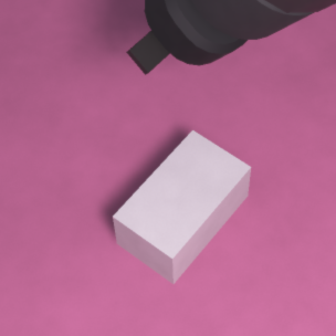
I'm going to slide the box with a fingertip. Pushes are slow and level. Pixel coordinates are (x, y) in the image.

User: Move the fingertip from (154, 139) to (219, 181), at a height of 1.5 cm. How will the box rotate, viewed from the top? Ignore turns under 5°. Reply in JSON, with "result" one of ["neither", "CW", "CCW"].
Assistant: {"result": "CW"}

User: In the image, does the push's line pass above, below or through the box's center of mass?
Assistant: Above it

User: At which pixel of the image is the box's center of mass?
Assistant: (183, 205)

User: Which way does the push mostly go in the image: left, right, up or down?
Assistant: right
